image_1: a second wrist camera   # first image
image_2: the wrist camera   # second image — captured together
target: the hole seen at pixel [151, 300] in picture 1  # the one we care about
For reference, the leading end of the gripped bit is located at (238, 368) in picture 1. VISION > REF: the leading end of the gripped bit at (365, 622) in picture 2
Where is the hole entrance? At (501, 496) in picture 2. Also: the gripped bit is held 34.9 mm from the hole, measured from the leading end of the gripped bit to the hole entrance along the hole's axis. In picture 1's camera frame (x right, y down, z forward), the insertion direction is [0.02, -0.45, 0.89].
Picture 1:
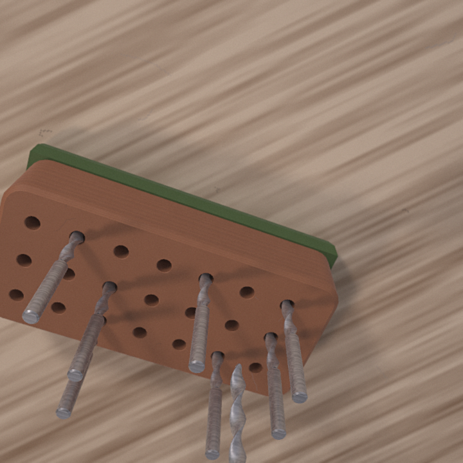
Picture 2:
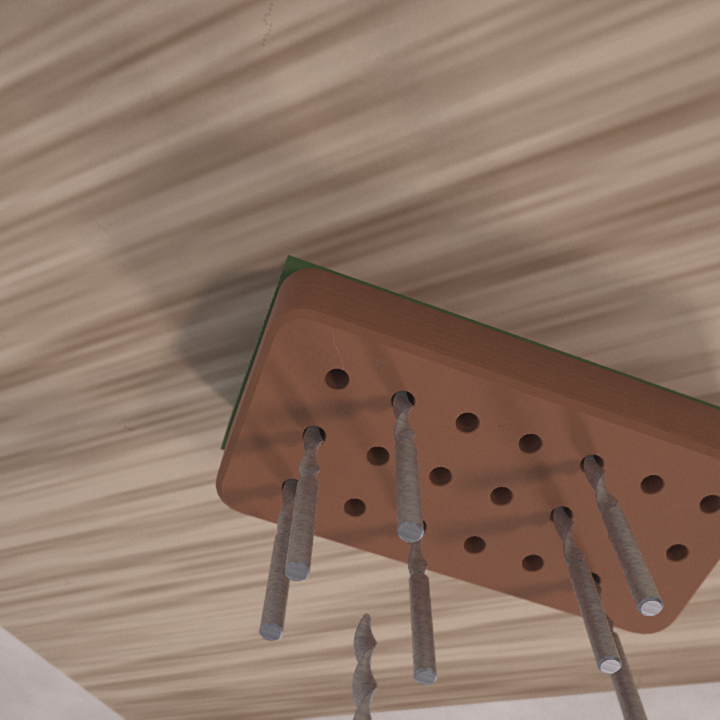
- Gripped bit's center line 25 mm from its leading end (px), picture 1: (237, 453)
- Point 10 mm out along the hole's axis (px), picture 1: (146, 318)
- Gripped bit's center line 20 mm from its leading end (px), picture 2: (364, 704)
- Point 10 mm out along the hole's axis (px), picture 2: (508, 526)
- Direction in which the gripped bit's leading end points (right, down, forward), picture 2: [0.02, -0.34, 0.94]
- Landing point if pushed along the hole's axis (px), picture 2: (367, 503)
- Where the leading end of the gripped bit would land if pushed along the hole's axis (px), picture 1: (238, 295)

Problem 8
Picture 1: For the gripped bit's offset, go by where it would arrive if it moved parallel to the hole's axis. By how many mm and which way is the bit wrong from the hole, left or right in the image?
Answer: 28 mm right

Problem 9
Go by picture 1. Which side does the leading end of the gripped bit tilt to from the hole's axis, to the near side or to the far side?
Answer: Near side

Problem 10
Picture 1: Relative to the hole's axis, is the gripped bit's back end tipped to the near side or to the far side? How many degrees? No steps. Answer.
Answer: Far side, 7°

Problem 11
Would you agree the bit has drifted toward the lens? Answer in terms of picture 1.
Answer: Yes

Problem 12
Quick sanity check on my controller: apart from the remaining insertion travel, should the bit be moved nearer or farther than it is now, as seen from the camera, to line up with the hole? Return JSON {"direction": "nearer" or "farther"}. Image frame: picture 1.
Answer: {"direction": "farther"}

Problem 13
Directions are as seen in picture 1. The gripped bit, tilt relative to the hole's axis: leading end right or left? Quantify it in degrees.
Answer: Left, 1°

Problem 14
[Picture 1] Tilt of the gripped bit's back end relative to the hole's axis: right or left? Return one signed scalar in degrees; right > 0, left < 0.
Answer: 1
